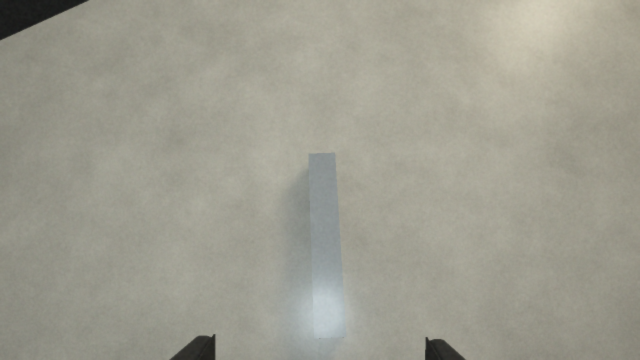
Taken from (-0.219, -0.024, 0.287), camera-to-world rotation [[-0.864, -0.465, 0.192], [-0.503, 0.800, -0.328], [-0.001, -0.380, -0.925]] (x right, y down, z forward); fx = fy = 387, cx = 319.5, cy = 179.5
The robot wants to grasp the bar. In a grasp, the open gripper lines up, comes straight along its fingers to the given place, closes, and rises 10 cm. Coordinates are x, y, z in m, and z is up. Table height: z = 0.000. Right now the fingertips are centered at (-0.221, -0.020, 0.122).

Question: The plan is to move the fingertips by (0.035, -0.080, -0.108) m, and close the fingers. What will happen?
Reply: It's held firmly, and lifts cleanly.

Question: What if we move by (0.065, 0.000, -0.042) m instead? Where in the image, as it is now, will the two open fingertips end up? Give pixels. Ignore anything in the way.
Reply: (134, 279) and (291, 281)

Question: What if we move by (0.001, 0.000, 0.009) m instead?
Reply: (207, 348) and (428, 351)
